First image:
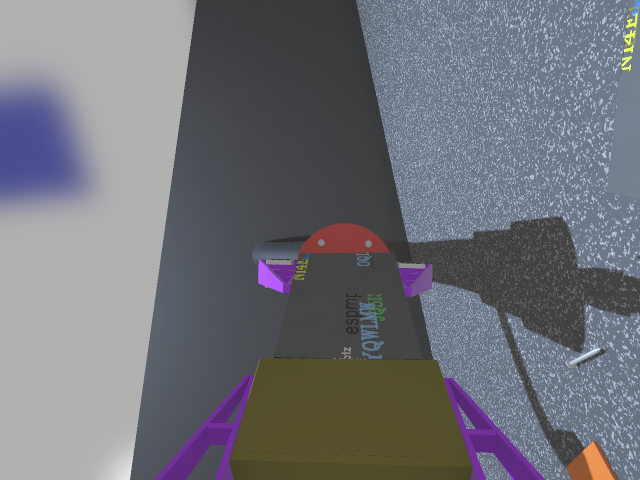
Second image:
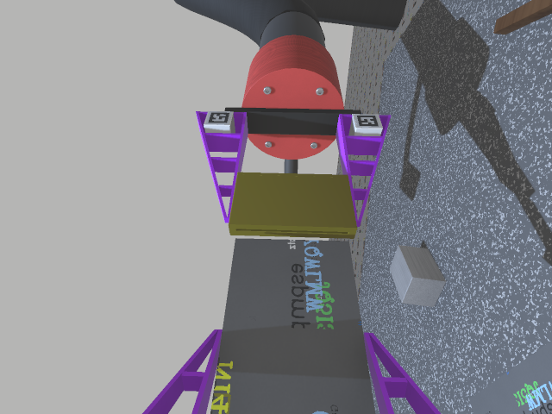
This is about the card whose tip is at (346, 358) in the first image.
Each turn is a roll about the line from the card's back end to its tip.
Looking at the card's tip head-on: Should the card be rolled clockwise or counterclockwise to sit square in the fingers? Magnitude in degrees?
2° clockwise

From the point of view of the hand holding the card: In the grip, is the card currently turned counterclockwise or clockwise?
clockwise
